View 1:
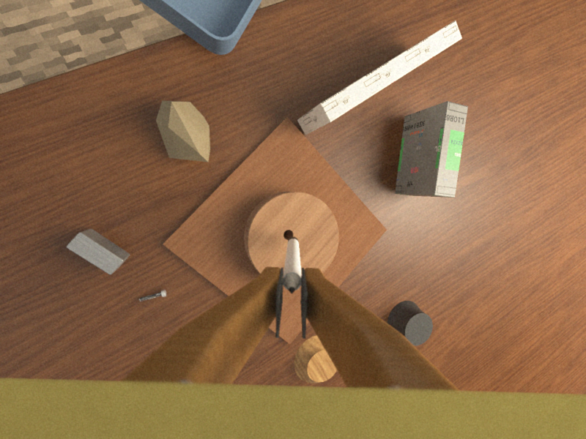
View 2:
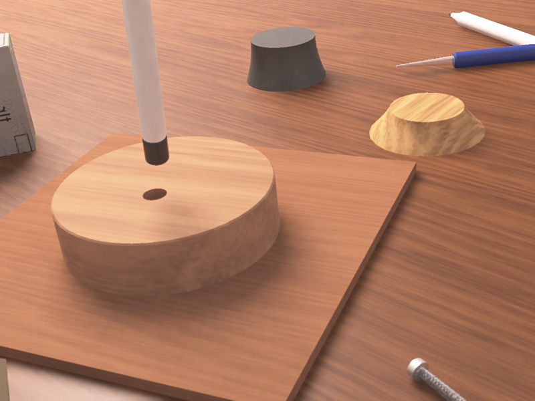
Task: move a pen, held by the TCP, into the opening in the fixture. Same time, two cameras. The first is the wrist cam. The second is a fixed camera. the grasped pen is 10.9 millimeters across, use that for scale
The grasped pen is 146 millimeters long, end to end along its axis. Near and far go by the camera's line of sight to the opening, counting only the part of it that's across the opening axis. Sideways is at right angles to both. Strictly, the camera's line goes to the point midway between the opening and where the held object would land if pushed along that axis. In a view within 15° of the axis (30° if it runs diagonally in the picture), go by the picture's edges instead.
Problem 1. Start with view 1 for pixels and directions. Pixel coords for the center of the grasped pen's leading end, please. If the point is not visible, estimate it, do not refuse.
x=293, y=241
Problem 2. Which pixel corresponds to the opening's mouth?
x=288, y=234
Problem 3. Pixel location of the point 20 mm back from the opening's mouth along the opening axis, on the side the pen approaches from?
x=294, y=238
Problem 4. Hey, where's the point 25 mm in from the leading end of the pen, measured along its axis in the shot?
x=293, y=246
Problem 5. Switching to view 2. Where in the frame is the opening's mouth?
x=154, y=194
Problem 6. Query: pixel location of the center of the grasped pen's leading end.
x=157, y=158
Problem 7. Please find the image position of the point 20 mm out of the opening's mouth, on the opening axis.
x=147, y=155
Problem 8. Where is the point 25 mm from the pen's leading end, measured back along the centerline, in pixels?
x=151, y=116
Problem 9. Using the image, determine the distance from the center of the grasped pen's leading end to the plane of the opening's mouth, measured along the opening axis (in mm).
17.2 mm
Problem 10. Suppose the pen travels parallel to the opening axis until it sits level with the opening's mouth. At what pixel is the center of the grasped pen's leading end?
x=163, y=192
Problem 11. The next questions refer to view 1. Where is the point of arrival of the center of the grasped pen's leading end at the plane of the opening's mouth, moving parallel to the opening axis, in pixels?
x=288, y=238
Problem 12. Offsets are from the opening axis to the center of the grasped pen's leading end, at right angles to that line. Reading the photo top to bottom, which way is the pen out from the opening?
Toward the bottom
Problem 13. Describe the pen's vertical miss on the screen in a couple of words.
Too far down
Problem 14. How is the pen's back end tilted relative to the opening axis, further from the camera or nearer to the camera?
Nearer
